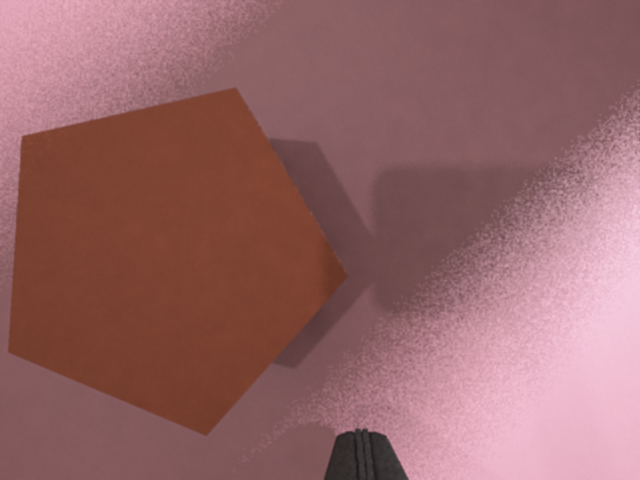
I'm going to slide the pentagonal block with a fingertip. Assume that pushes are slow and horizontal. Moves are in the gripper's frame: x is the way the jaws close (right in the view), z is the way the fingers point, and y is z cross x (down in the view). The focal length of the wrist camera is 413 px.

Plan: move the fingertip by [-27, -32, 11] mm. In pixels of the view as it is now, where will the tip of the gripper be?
[247, 305]

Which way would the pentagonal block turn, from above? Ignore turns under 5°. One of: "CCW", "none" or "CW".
none
